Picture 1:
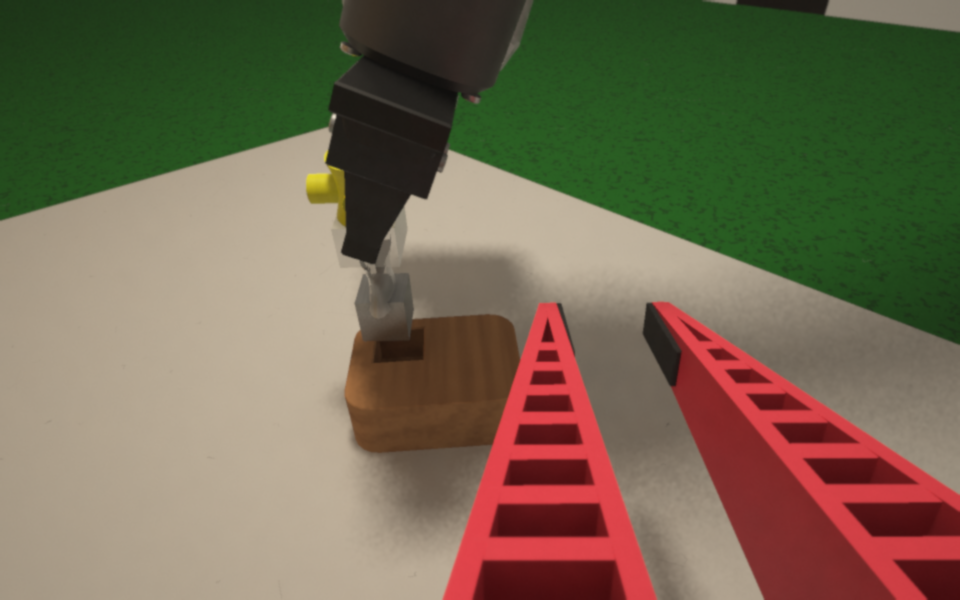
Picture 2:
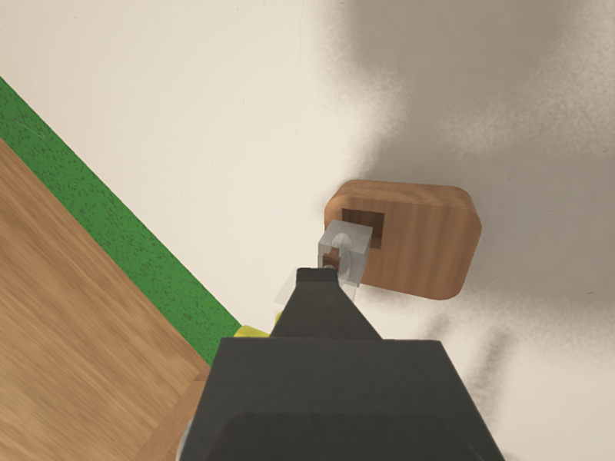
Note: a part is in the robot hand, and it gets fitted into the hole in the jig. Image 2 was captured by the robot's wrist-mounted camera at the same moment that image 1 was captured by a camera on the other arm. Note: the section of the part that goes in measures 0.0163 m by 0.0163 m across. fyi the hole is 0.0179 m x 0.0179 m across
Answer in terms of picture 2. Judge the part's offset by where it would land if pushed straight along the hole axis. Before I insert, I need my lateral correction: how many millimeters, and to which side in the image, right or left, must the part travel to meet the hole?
2.4 mm, right
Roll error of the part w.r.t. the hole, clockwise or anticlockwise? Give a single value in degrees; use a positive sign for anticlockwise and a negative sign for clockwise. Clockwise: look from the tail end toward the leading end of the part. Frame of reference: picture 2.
-4
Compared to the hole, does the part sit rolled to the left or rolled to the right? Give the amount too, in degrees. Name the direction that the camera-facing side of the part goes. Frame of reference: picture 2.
4 deg right
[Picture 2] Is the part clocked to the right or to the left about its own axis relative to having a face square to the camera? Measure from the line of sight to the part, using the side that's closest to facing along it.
left
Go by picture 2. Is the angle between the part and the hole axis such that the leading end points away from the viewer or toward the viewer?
toward
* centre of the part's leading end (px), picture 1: (389, 326)
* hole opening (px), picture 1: (399, 344)
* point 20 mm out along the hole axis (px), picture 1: (392, 300)
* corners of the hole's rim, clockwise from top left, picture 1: (377, 330), (424, 327), (423, 358), (372, 362)
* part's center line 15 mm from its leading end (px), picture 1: (383, 293)
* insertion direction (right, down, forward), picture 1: [0.03, 0.81, 0.59]
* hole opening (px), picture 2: (361, 229)
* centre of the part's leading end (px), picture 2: (350, 238)
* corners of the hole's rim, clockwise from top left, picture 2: (341, 208), (384, 213), (380, 250), (341, 243)
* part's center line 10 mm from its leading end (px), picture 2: (344, 253)
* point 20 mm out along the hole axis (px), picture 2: (350, 255)
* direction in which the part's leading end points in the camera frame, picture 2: [0.38, -0.53, 0.76]
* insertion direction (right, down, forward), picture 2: [0.38, -0.48, 0.79]
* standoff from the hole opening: 8.7 mm
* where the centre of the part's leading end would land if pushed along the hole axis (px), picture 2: (355, 228)
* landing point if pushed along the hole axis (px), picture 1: (392, 344)
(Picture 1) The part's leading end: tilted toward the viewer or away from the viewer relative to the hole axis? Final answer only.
away
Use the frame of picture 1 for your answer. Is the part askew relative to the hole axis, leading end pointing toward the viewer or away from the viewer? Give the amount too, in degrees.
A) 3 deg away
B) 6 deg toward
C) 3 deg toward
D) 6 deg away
A
